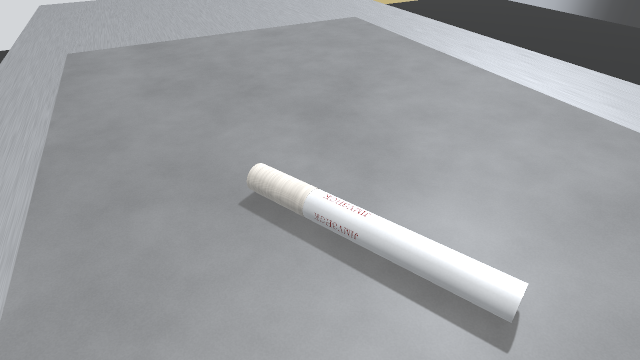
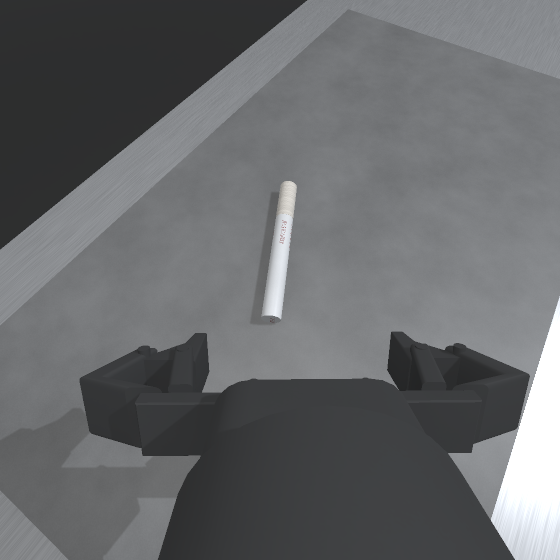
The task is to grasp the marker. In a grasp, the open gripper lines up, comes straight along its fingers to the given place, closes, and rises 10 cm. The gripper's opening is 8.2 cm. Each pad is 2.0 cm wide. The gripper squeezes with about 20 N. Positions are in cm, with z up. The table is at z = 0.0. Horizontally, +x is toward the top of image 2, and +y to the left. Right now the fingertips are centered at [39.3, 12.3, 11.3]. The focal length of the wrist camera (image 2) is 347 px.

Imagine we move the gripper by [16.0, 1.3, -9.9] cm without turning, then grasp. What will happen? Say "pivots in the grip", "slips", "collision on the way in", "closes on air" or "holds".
holds
